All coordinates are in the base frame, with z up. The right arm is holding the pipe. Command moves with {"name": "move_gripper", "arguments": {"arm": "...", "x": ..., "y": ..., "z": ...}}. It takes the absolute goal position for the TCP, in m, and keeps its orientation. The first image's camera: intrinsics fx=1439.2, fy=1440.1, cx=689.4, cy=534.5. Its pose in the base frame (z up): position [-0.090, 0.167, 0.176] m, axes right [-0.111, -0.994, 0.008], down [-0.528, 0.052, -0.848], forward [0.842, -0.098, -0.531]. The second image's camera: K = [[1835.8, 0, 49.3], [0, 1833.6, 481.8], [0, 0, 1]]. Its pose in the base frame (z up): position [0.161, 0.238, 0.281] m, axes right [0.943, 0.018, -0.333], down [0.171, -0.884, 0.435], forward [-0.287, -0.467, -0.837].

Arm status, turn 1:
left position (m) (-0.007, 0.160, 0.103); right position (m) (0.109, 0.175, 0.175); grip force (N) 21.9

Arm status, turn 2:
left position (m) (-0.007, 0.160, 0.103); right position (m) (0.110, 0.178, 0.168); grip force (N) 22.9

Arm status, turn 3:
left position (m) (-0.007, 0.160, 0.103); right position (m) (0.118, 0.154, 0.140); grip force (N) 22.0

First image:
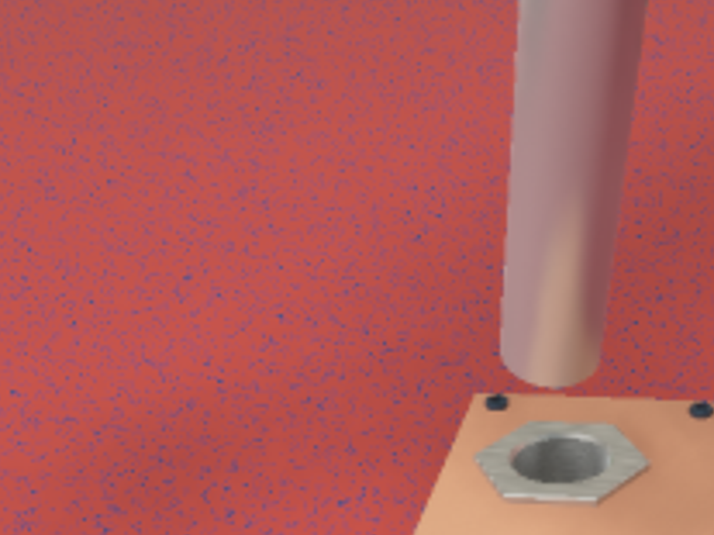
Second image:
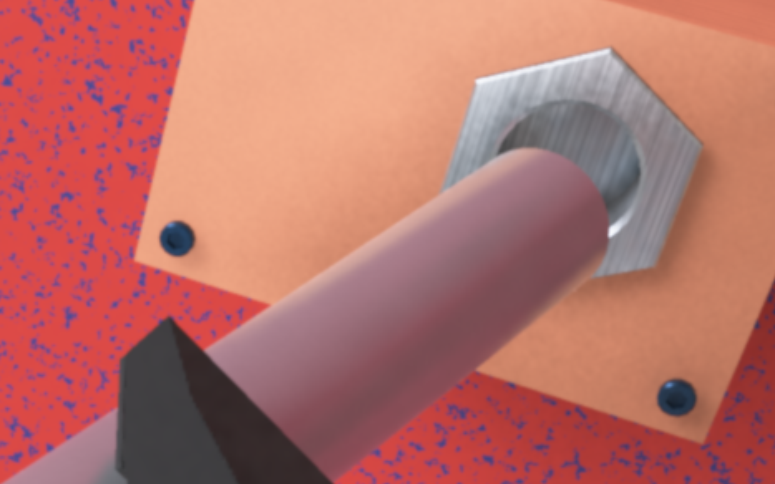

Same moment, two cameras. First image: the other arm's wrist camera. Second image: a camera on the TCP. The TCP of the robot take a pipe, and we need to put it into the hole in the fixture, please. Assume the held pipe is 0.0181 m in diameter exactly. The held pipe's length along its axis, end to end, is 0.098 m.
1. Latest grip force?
22.0 N
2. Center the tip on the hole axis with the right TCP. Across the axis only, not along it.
{"name": "move_gripper", "arguments": {"arm": "right", "x": 0.119, "y": 0.153, "z": 0.140}}
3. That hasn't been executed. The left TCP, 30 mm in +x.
{"name": "move_gripper", "arguments": {"arm": "left", "x": 0.023, "y": 0.160, "z": 0.103}}
